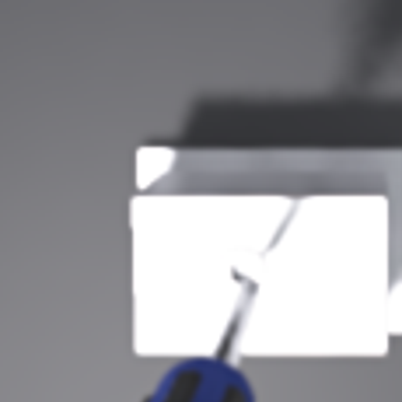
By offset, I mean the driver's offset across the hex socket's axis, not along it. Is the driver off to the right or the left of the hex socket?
It's off to the right.
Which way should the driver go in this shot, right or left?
It should go left.
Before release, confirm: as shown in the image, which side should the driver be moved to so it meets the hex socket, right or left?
Left
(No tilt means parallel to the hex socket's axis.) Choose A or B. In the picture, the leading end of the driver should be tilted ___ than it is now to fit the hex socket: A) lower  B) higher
A
